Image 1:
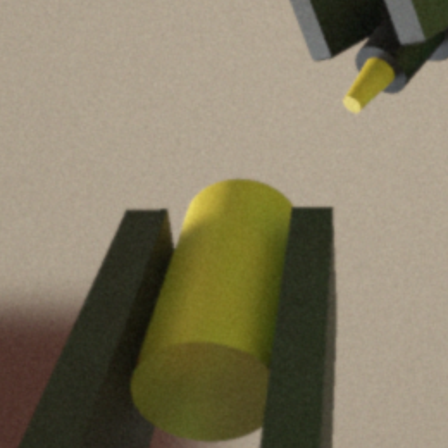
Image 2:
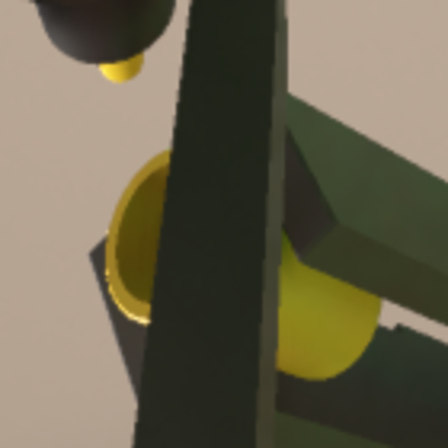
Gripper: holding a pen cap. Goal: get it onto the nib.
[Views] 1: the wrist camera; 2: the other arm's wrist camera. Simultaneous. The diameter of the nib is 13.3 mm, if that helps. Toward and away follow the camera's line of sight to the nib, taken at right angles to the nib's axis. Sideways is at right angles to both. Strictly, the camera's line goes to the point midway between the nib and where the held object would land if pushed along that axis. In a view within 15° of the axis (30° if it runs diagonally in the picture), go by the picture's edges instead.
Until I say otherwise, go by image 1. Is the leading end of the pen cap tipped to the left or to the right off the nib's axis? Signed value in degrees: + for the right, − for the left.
-19
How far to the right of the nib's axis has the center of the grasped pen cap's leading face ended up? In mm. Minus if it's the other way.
-1
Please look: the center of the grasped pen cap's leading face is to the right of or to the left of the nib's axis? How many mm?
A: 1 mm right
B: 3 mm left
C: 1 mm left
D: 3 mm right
C
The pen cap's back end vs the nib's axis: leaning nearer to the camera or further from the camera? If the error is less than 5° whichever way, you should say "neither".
Nearer
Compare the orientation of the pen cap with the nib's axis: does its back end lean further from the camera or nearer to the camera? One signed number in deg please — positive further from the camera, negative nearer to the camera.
-30
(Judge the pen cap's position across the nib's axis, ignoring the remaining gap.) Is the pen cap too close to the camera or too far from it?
Too close
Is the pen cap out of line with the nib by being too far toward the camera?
Yes
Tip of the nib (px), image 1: (351, 104)
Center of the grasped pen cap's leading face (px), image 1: (243, 222)
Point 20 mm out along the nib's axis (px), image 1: (291, 176)
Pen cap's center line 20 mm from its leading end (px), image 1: (221, 323)
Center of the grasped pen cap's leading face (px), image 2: (165, 230)
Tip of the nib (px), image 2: (122, 62)
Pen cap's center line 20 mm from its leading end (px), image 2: (273, 274)
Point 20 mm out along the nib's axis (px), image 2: (142, 156)
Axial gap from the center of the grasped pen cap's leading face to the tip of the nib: 33 mm
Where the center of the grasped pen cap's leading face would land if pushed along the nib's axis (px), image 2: (135, 85)
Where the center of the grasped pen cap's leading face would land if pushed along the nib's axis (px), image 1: (351, 94)
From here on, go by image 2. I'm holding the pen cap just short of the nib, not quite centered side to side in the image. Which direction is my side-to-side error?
Rightward.
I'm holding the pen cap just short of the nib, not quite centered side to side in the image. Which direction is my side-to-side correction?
Leftward.
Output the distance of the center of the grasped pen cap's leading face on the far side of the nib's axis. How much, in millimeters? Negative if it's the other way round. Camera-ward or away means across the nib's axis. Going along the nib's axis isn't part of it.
-3
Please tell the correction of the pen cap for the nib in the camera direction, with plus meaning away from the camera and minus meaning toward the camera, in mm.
+3 mm
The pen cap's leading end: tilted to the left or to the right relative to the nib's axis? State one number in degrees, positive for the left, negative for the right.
34
